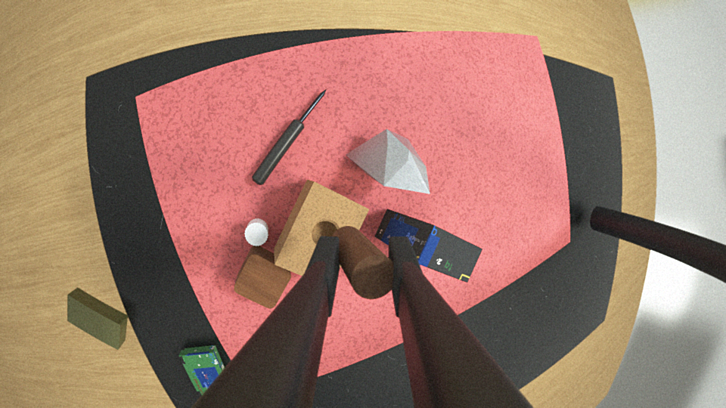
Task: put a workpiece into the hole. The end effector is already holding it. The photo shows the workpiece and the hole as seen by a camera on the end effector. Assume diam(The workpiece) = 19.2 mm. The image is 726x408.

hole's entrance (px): (325, 234)
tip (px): (347, 242)
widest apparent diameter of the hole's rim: 27 px
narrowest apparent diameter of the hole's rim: 26 px
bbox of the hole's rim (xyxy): [311, 221, 338, 247]
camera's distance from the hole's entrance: 20.8 cm
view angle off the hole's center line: 17 degrees
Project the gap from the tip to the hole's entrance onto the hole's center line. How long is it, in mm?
Unclear at this size: probably 31 to 53 mm. A closer look would help.
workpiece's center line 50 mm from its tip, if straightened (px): (378, 271)
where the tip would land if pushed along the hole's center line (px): (331, 227)
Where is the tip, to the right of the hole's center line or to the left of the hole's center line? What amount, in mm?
right, 5 mm
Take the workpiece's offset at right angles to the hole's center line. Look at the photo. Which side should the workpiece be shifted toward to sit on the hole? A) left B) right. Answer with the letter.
A
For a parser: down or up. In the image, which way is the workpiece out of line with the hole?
up
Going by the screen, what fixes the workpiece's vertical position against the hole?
Bring it lower
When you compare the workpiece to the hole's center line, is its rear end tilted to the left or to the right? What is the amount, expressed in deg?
left, 3 degrees
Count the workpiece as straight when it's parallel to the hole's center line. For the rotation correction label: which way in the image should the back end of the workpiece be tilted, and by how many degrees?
Right, 3°
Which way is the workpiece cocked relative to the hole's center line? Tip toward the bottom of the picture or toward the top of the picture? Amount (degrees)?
up, 1 degree
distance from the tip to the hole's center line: 7 mm
